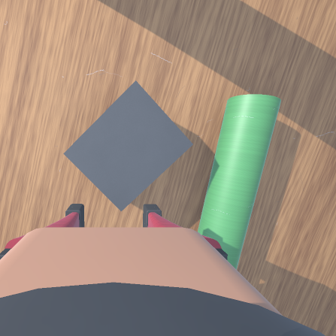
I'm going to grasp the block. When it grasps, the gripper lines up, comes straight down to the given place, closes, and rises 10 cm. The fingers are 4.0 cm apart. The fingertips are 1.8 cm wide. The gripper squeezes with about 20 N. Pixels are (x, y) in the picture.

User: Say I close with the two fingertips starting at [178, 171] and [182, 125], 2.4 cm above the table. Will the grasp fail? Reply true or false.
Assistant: true
